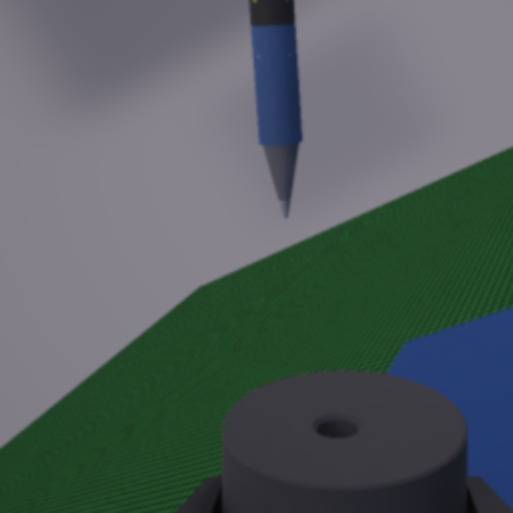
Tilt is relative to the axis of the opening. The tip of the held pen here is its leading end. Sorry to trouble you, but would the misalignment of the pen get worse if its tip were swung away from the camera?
Yes
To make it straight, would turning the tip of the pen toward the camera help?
Yes
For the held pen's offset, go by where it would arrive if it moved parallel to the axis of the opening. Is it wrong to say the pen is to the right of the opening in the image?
Yes
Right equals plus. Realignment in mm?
11 mm
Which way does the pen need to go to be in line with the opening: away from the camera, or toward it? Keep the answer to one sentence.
It needs to go away from the camera.
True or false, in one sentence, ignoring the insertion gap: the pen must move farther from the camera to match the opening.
True, it must move farther from the camera.
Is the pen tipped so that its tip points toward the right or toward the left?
Its tip points toward the right.
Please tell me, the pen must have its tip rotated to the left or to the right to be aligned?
To the left.
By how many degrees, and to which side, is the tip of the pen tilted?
3.4° to the right
